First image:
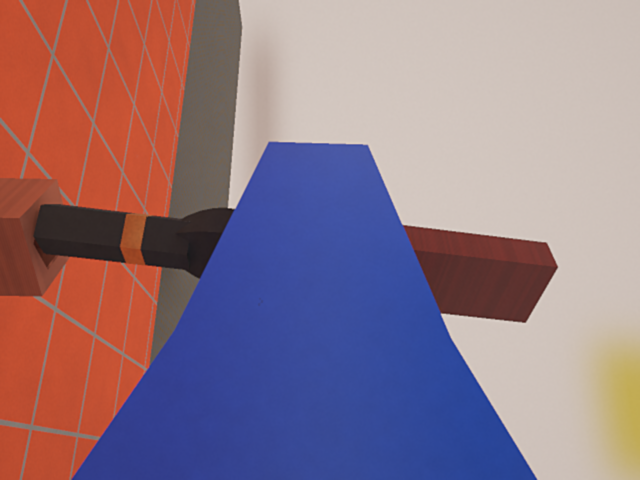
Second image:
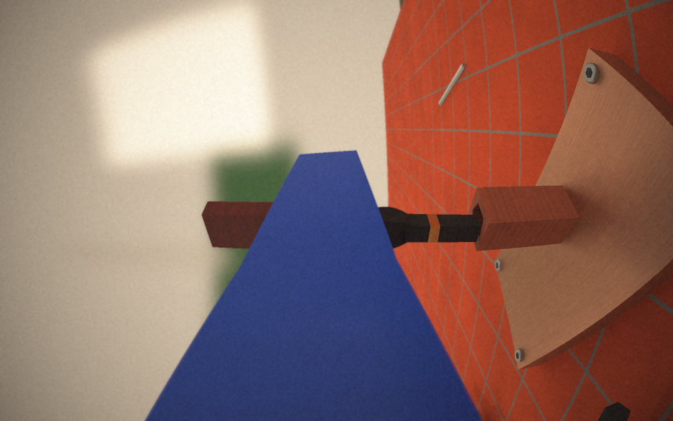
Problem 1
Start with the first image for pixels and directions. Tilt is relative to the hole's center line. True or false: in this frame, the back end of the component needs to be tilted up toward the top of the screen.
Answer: True

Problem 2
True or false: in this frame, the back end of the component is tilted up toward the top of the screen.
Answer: False

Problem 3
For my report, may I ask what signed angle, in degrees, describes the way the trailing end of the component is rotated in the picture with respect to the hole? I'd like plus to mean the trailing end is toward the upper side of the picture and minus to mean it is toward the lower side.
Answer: -6°

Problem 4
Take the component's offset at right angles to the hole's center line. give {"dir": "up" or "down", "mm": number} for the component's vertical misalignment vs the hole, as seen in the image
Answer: {"dir": "up", "mm": 1.6}

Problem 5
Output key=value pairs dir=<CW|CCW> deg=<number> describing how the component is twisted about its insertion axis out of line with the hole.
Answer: dir=CCW deg=10

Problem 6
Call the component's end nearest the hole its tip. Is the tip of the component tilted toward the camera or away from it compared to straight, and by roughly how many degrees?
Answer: Toward the camera, 2°

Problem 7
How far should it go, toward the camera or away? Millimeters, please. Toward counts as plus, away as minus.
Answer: -2.6 mm

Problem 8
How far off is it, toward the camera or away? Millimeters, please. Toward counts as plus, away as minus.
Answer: +2.6 mm

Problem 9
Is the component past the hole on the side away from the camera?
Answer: No
